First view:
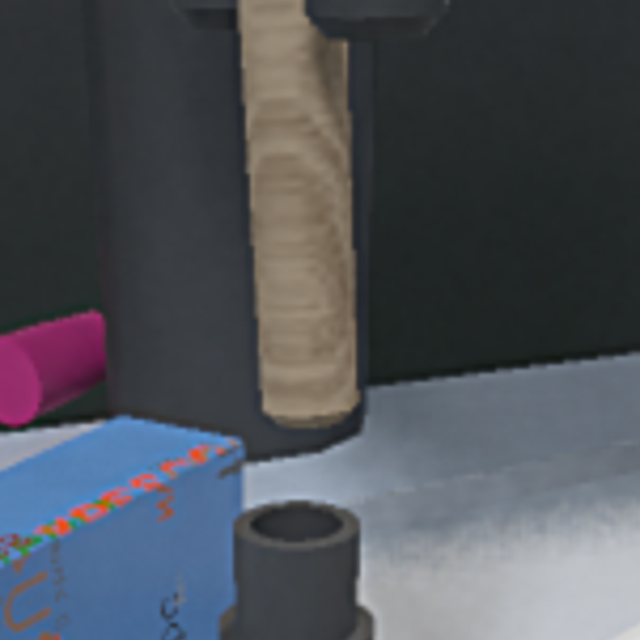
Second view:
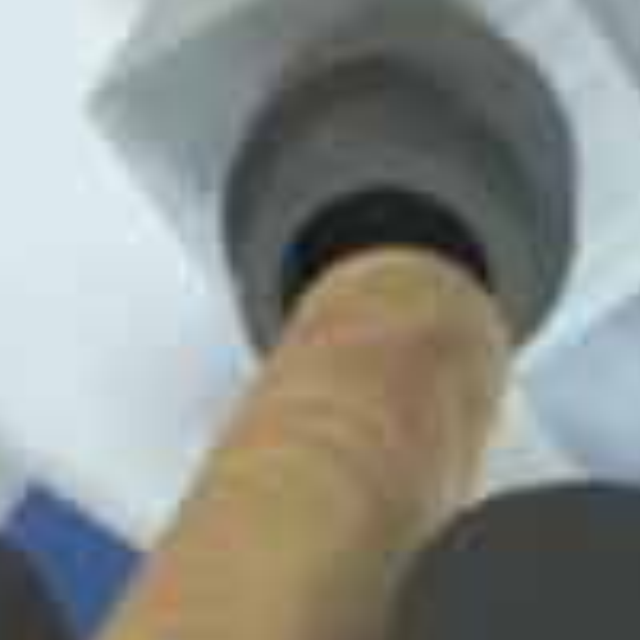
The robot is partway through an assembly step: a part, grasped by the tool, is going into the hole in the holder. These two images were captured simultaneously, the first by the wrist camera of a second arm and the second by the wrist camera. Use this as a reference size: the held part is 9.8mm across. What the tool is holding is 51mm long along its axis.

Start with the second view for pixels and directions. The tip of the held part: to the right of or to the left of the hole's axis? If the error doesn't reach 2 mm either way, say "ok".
ok
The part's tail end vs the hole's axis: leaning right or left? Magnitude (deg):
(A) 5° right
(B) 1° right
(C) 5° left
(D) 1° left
C
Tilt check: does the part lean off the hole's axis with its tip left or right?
Right
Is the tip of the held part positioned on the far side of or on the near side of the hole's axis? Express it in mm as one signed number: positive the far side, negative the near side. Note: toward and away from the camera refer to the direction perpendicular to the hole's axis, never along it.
-1.0
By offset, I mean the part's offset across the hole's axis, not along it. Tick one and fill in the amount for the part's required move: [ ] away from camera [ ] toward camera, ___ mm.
Away from camera, 1.0 mm
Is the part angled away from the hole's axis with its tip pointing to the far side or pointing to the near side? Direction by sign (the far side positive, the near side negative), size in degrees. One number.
-1
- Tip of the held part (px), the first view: (310, 419)
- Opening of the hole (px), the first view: (296, 523)
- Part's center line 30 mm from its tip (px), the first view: (296, 109)
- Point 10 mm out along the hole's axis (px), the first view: (296, 435)
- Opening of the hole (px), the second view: (385, 290)
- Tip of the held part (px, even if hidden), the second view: (404, 348)
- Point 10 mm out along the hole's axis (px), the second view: (372, 351)
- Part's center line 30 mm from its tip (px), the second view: (287, 591)
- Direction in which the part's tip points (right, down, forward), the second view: [0.01, -0.25, 0.97]
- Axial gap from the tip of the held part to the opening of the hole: 12.0 mm
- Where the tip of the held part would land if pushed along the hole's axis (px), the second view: (418, 275)
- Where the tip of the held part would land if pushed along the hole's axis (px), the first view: (309, 526)
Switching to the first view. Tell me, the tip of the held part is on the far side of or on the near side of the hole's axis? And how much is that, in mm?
Near side, 0.9 mm
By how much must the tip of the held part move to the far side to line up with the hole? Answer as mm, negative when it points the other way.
+0.9
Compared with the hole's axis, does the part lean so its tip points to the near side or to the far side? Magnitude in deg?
Near side, 4°
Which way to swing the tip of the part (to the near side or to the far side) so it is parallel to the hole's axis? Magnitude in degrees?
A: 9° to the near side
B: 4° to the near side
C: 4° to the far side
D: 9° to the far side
C
